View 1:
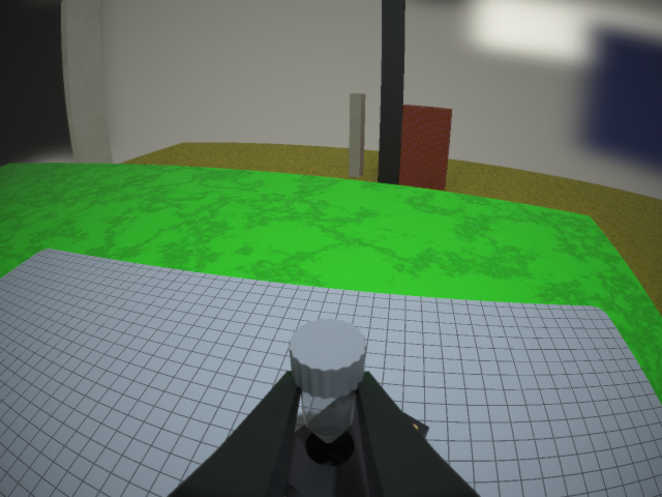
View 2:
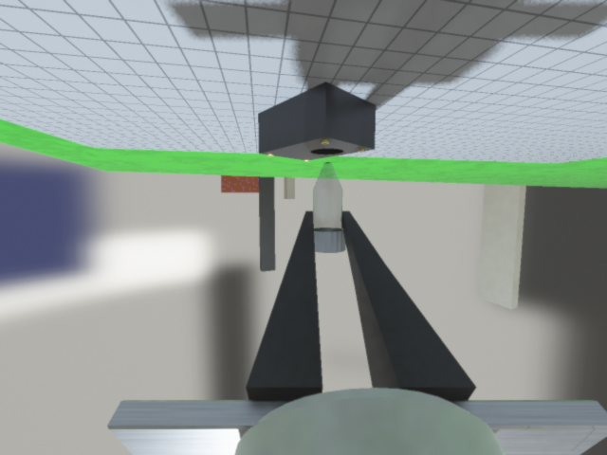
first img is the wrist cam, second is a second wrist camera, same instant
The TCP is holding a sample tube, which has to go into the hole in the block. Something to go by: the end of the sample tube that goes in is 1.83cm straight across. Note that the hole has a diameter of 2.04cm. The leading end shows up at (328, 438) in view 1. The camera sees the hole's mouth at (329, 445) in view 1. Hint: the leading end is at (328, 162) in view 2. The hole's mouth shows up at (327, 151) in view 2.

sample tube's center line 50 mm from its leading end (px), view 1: (327, 352)
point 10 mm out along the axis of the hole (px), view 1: (329, 433)
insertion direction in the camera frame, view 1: [0.00, 0.90, 0.44]
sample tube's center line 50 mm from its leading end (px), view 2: (327, 243)
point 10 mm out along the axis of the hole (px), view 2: (326, 168)
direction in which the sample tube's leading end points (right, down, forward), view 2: [0.00, -1.00, -0.08]
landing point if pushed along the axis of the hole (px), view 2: (328, 151)
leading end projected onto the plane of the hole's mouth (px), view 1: (328, 446)
